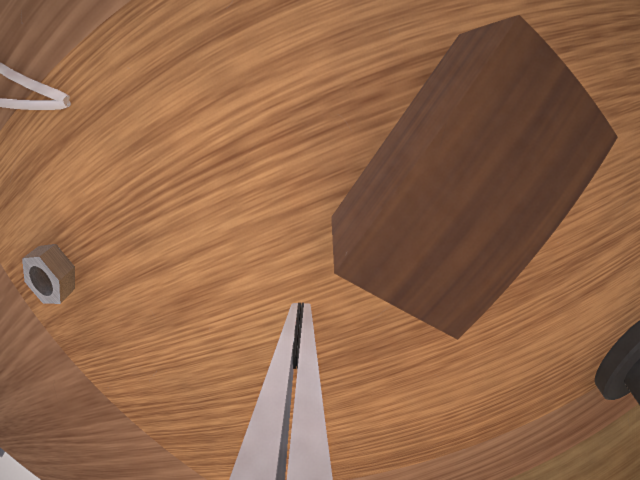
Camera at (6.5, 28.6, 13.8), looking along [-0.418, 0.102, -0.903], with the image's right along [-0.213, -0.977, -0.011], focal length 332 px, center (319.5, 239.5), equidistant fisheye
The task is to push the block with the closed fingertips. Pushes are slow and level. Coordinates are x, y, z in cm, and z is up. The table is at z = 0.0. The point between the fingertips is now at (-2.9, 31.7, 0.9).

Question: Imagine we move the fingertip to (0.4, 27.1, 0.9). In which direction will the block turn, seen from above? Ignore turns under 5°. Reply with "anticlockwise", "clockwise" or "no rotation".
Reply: no rotation
